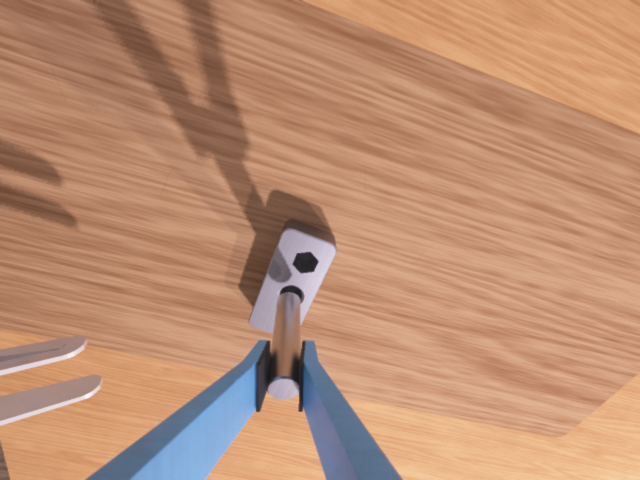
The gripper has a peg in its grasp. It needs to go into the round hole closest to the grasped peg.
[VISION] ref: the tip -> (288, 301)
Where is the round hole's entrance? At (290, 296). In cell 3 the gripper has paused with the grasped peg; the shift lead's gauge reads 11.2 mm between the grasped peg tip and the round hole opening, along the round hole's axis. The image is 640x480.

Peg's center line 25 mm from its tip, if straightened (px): (283, 330)
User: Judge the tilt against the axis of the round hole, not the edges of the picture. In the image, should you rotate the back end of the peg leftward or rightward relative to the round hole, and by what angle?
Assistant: Leftward, 4°
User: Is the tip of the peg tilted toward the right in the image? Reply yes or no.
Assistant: no
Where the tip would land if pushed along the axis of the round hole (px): (290, 290)
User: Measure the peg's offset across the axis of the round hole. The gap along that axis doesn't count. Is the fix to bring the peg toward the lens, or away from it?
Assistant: Away from the lens, 4.8 mm.
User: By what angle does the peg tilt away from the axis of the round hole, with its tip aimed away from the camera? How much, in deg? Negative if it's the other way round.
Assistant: +1
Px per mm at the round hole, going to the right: 1.5
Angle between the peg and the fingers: 23°
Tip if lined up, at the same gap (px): (288, 307)
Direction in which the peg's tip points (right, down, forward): [-0.08, -0.41, 0.91]
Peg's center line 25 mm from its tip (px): (287, 329)
